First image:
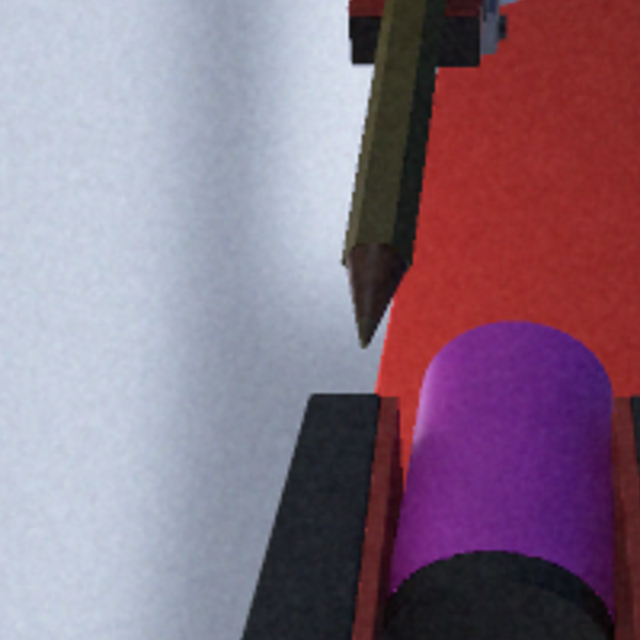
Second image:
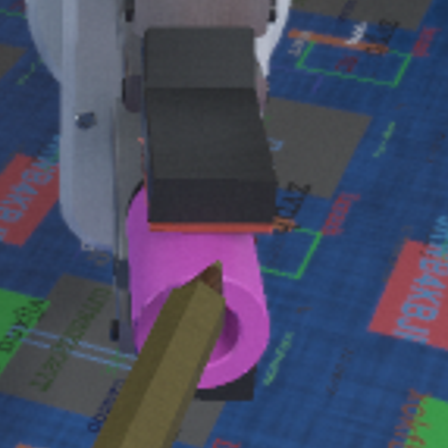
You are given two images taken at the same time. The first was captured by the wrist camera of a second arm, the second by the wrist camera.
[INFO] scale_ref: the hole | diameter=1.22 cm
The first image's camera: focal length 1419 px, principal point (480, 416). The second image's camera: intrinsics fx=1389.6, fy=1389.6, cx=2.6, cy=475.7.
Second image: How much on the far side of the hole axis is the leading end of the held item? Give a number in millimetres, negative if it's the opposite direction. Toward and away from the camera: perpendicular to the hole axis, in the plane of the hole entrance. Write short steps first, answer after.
The second image: leading end at (218, 262), hole at (201, 334)
The first image: leading end at (364, 346), hole at (517, 399)
Let g be the gap along the axis, d the offset away from the second image's camera, and s the offset to the right in the second image
s ≈ 4.1 mm
In the second image it looks -10.0 mm out along the axis: 0.55 g + 0.84 d - 0.01 s = -10.0
In the first image it looks 4.8 mm out along the axis: 0.6 g - 0.11 d - 0.79 s = 4.8
Solving: g = 10.0 mm, d = -18.4 mm
So: -18.4

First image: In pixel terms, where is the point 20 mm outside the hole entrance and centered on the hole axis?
(525, 303)

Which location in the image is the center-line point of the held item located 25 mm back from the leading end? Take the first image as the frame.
(386, 195)

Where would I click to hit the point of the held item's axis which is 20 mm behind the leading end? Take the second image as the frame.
(185, 334)

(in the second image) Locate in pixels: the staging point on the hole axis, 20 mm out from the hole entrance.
(210, 407)

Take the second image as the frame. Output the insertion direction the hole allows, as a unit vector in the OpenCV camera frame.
[0.04, -0.63, 0.78]

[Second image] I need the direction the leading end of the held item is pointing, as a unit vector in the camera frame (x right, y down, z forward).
[0.34, -0.60, 0.73]

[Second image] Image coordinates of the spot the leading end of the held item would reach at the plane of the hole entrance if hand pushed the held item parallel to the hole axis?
(213, 229)

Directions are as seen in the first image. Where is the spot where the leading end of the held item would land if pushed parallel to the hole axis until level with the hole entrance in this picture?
(352, 395)
